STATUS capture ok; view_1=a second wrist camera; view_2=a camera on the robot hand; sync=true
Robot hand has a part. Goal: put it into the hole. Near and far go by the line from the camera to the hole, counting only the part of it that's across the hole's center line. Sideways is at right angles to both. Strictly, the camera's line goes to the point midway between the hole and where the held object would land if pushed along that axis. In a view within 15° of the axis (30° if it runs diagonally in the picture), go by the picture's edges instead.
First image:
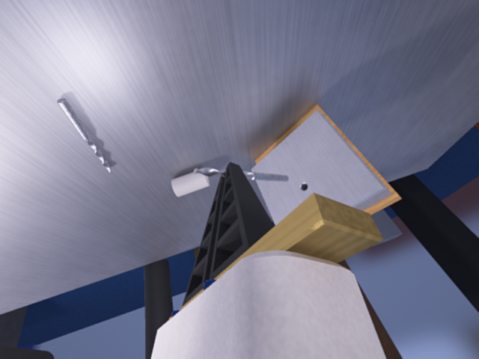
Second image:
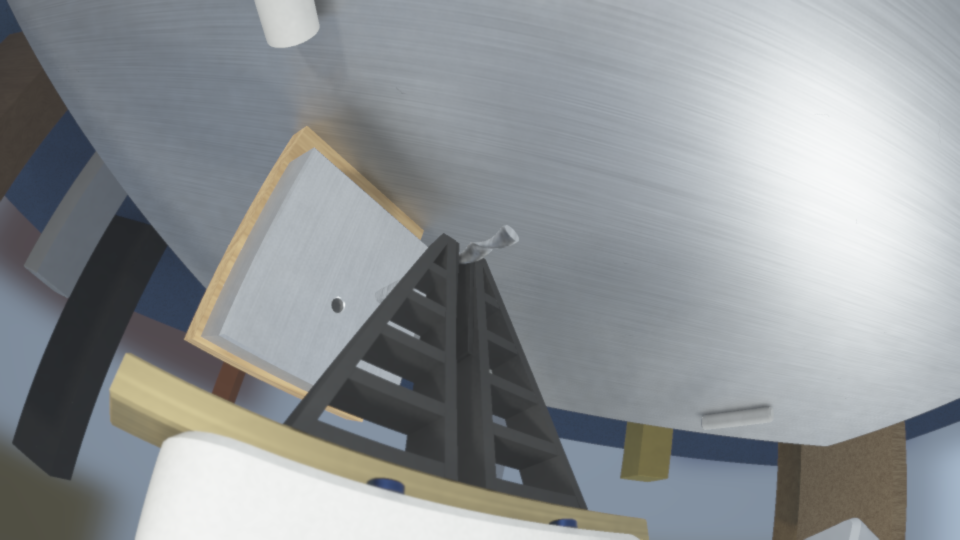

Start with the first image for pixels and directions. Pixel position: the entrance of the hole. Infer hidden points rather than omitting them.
(304, 186)
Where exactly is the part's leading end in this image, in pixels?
(286, 178)
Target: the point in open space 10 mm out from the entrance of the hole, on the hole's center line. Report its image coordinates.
(296, 183)
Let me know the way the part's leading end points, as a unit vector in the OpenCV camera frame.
[0.84, 0.06, 0.53]
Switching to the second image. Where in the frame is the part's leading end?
(380, 297)
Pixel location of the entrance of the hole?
(338, 305)
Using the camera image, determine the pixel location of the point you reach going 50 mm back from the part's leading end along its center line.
(481, 248)
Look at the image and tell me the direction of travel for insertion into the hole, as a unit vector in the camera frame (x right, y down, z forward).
[-0.80, 0.14, 0.58]
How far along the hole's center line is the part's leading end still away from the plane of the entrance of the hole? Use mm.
22.3 mm
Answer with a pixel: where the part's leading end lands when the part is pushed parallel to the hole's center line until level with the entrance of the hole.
(338, 303)
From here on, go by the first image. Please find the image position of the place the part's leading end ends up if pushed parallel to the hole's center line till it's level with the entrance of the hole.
(303, 186)
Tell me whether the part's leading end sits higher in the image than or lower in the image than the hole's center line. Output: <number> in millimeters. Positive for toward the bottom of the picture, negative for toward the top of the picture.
-0.4
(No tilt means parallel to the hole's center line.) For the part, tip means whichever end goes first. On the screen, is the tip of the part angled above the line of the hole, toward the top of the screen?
Yes
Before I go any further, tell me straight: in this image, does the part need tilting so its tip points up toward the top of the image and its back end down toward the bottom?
No
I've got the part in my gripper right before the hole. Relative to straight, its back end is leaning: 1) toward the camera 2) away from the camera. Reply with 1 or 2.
2
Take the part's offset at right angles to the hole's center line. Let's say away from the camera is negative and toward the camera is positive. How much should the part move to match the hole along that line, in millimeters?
+0.7 mm
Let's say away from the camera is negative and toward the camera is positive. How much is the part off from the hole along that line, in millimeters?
-0.7 mm
